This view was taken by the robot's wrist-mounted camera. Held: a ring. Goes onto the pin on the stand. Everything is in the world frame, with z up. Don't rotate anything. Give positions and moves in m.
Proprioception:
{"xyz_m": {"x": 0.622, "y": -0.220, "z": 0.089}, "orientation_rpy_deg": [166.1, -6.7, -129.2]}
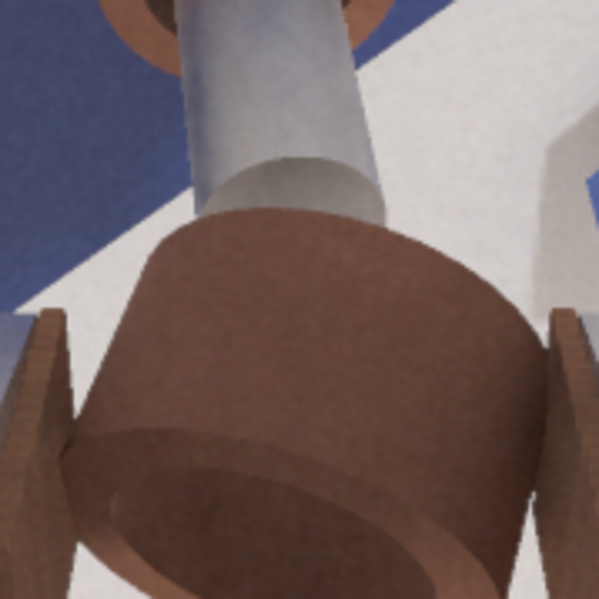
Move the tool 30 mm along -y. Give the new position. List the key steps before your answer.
Now at {"x": 0.622, "y": -0.220, "z": 0.089}
Move by {"x": 0.000, "y": -0.030, "z": 0.000}
x: 0.622 + 0.000 = 0.622
y: -0.220 - 0.030 = -0.250
z: 0.089 + 0.000 = 0.089
Final answer: {"x": 0.622, "y": -0.250, "z": 0.089}

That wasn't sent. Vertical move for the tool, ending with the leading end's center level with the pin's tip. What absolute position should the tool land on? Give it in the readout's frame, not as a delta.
{"x": 0.622, "y": -0.220, "z": 0.074}
